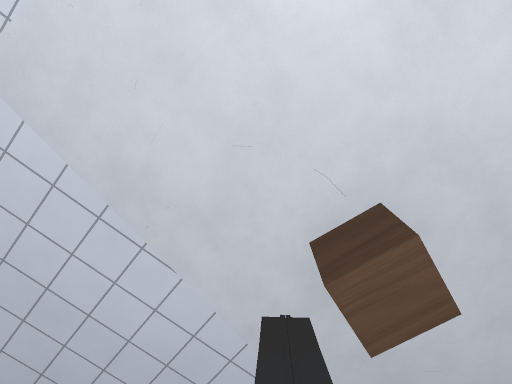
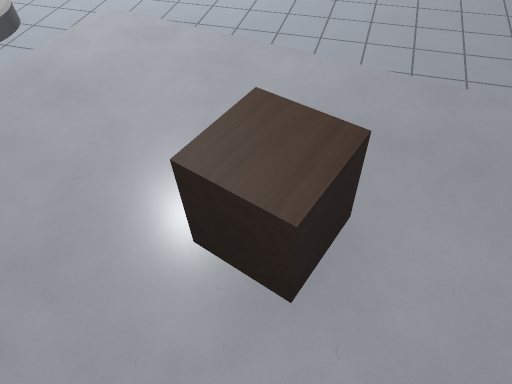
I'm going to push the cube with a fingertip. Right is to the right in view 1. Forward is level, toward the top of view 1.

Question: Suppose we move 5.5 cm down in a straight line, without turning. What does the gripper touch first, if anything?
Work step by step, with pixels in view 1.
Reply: Path of the gripper's tip: (284, 328) to (276, 254)
Height above the table: 13.2 cm to 7.7 cm
Nothing is in the way.
Answer: Nothing
